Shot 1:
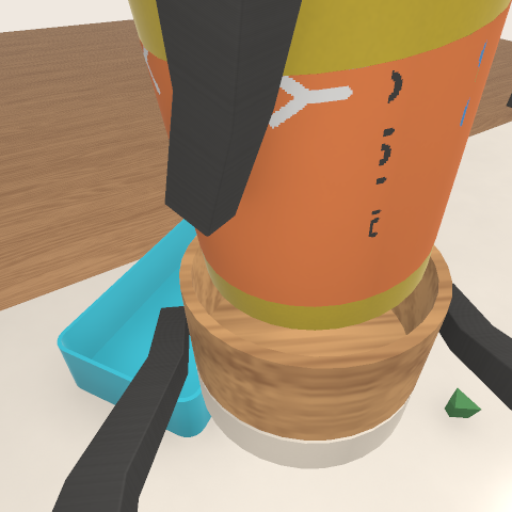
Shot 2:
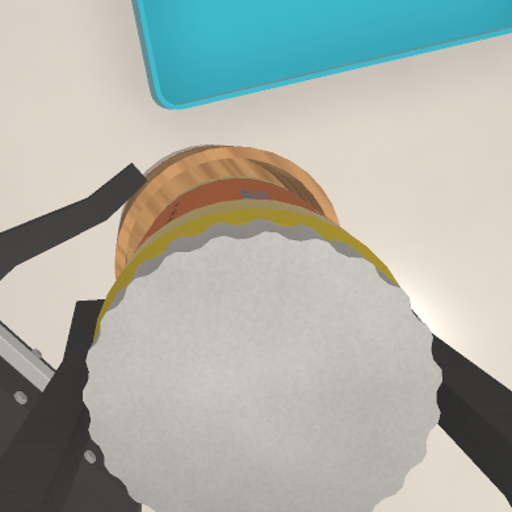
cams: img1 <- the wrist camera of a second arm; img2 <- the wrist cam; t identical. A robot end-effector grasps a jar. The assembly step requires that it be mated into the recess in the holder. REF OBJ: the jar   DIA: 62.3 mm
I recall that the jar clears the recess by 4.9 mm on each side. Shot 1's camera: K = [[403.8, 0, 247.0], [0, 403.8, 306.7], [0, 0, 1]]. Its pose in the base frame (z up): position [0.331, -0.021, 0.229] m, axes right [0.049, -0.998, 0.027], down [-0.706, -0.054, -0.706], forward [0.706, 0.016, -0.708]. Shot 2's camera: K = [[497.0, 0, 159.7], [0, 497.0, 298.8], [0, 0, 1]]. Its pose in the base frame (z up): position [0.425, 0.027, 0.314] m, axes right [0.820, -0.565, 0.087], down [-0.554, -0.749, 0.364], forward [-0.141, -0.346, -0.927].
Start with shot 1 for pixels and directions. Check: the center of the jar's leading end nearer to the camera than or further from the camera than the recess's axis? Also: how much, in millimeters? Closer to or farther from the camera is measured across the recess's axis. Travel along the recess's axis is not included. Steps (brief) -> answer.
Shot 1: leading end at (312, 245), recess at (310, 262)
Shot 2: leading end at (233, 271), recess at (230, 266)
Let g be the gap along the axis, d the offset away from shot 1's camera, and s the offset to the right in shot 1
s ≈ 0.0 mm
In shot 1 it looks 4.8 mm out along the axis: 0.79 g + 0.61 d = 4.8
In shot 2 it looks 0.0 mm across the axis (right is positive): 0.98 d - 0.18 s = 0.0
Solving: g = 6.1 mm, d = 0.0 mm
Final answer: 0.0 mm
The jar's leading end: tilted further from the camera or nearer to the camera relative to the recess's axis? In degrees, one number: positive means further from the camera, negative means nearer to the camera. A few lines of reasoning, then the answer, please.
If it were straight, the jar would be seen about 54° from end-on
It's seen about 46° from end-on
Its tail end leans 54 - 46 = 8° nearer to the camera, so its leading end points further from the camera
Final answer: 8
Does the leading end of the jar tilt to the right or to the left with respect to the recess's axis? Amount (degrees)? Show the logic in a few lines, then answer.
Leading end at (312, 245)
50 mm back along its center line: (312, 56)
If it were straight, that would be at (330, 44)
The difference has a component of 16.5 px to the left
At about 5.09 px/mm, that's 16.5 / 5.09 = 3.2 mm
Its tail end leans asin(3.2 / 50) = 4° that way, so its leading end points to the right
Final answer: Right, 4°
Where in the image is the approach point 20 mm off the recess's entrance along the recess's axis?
(316, 202)
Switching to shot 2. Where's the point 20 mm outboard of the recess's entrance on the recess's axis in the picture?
(242, 282)
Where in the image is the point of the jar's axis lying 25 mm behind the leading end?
(237, 294)
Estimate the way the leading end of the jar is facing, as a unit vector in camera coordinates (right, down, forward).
[0.10, -0.32, 0.94]
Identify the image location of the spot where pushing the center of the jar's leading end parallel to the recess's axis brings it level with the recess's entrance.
(230, 266)
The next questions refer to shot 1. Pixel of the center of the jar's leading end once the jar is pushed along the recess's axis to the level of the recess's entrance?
(311, 262)
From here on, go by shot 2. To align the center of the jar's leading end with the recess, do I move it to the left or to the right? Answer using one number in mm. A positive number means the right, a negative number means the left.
0.0
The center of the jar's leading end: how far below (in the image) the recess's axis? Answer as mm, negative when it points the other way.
0.0
